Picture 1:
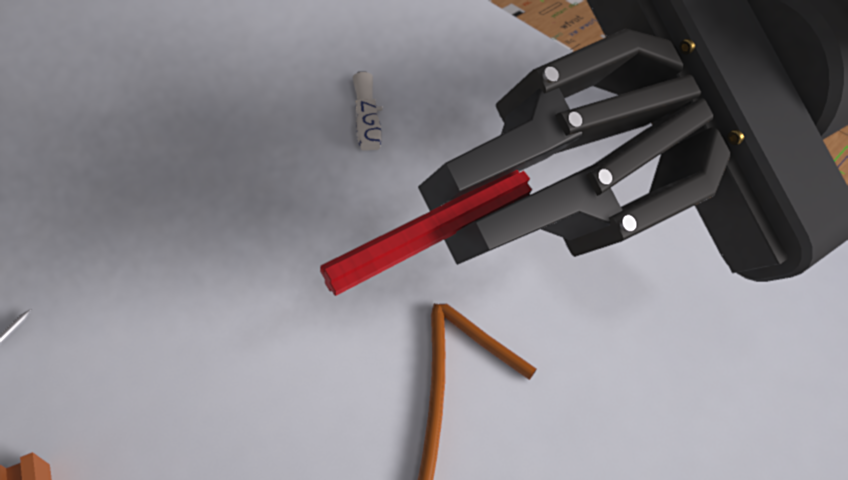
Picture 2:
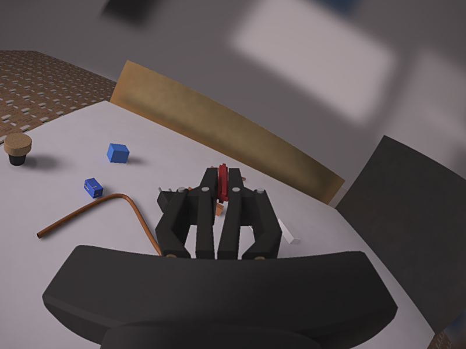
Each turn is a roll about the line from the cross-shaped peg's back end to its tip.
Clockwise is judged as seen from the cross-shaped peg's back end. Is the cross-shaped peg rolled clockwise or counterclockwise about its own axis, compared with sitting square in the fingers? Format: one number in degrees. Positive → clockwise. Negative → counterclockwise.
17
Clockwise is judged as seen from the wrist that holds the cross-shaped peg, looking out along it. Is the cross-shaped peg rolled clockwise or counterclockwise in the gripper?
Clockwise
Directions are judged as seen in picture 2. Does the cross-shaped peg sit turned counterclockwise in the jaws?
No
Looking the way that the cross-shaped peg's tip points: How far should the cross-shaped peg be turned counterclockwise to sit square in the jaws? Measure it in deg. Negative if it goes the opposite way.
17
